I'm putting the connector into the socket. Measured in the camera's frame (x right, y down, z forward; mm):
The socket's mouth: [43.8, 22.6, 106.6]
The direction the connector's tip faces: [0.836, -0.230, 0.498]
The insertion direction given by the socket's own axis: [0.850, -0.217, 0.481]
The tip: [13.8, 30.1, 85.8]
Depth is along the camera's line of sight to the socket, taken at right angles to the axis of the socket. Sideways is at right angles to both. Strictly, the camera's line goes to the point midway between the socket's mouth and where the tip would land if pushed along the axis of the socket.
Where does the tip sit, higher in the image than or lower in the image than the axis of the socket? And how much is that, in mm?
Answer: lower, 1.2 mm
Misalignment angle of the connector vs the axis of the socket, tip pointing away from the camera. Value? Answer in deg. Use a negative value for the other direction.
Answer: 0.7
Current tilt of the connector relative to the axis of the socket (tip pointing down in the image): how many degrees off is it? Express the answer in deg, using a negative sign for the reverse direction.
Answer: -1.3
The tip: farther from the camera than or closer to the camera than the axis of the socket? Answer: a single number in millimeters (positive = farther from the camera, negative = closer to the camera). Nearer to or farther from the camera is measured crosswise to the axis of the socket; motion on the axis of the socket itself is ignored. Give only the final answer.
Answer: -3.1
